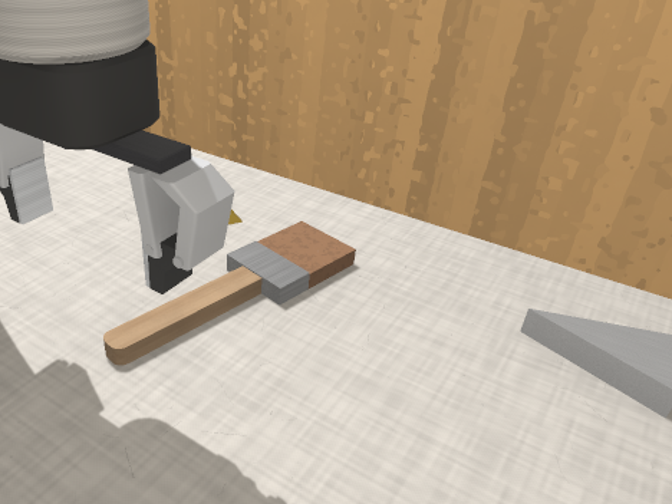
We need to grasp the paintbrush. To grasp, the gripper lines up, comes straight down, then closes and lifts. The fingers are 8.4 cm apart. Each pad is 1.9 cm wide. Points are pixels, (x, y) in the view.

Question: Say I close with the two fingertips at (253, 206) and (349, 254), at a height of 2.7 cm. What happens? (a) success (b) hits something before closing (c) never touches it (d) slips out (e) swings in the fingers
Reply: c
